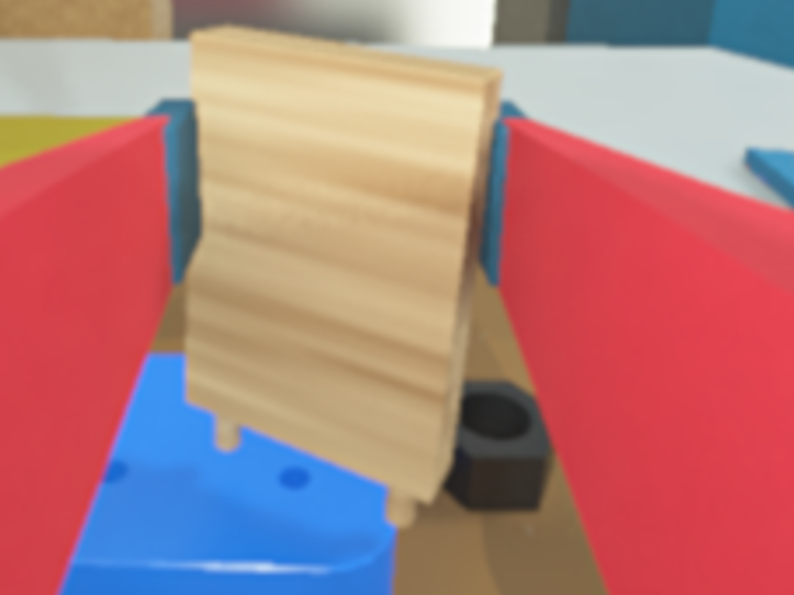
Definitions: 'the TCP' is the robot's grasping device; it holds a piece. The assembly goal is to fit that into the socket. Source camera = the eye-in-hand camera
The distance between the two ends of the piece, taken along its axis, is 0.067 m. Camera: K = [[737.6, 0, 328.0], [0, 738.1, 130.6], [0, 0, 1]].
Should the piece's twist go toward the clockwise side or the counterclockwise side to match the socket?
counterclockwise
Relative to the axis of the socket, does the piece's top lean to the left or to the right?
right
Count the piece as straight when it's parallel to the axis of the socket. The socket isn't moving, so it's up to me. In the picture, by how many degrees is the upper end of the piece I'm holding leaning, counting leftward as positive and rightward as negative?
-2°
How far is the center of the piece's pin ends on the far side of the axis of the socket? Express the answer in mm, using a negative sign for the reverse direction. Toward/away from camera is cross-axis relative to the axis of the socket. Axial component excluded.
-7.1
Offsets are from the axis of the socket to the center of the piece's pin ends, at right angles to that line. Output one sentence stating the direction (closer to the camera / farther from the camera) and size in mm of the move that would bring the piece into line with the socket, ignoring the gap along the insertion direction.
Move it 7.1 mm farther from the camera.
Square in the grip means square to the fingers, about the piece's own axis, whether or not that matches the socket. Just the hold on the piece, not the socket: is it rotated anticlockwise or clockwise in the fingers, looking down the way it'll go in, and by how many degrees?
Clockwise, 26°
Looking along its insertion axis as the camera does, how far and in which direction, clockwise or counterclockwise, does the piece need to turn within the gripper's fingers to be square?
It needs to turn 26° counterclockwise in the fingers.
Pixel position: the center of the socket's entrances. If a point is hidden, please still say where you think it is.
(203, 474)
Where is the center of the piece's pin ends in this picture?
(308, 479)
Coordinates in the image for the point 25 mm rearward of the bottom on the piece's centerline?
(318, 337)
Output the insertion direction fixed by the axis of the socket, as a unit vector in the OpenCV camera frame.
[-0.03, 0.96, 0.27]
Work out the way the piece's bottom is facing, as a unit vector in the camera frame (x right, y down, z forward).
[-0.07, 0.96, 0.28]
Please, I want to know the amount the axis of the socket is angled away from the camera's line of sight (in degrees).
50
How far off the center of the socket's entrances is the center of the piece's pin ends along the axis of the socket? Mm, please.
4.3 mm
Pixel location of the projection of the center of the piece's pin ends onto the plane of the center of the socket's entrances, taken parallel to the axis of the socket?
(308, 502)
